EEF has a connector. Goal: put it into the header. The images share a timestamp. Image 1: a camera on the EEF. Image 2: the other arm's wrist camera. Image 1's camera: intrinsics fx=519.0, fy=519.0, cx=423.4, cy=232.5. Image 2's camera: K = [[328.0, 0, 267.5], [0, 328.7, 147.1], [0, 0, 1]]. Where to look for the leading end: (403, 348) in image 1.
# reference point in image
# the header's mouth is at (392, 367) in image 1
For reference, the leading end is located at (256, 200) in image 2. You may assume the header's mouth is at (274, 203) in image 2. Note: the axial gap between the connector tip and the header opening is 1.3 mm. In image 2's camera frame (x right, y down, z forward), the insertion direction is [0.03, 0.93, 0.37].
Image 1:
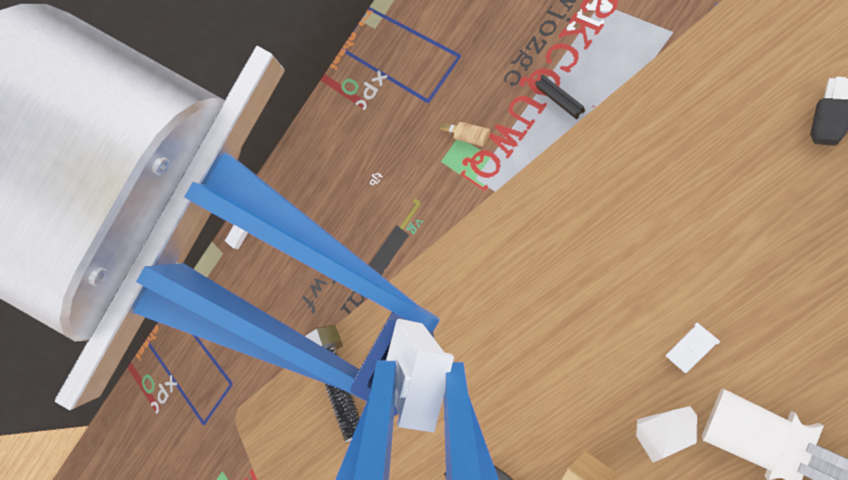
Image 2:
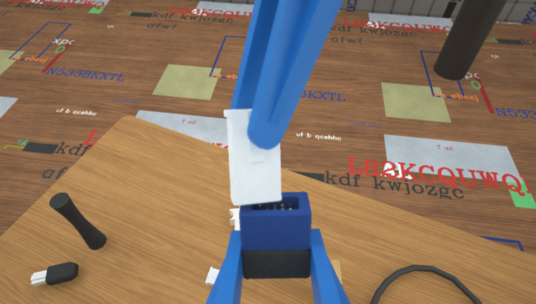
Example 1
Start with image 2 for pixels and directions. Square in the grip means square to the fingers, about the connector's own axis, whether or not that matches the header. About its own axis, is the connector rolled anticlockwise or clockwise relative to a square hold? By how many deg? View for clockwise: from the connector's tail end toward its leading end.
13° clockwise
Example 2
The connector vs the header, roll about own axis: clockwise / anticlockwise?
Anticlockwise
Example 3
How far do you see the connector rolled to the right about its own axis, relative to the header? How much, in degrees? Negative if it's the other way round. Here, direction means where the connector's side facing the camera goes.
15
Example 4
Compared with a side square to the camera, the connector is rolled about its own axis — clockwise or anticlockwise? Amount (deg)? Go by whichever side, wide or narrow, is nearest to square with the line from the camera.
12° anticlockwise
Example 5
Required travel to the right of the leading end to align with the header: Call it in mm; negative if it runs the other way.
6.1
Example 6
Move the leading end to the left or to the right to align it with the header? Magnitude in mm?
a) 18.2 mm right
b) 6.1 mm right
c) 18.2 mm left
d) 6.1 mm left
b
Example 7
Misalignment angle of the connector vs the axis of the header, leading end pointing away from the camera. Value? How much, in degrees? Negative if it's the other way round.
-13
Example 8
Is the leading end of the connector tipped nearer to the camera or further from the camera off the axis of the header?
Nearer
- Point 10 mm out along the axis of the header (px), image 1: (390, 377)
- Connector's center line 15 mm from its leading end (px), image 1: (413, 368)
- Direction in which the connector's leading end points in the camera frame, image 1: [-0.21, -0.09, 0.97]
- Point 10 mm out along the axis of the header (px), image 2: (274, 175)
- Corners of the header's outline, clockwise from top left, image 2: (251, 197), (298, 196), (300, 209), (249, 210)
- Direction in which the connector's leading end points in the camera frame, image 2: [0.03, 0.99, 0.14]
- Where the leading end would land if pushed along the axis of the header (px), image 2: (256, 203)
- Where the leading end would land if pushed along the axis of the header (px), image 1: (403, 347)
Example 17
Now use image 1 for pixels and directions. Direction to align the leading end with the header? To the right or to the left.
Left
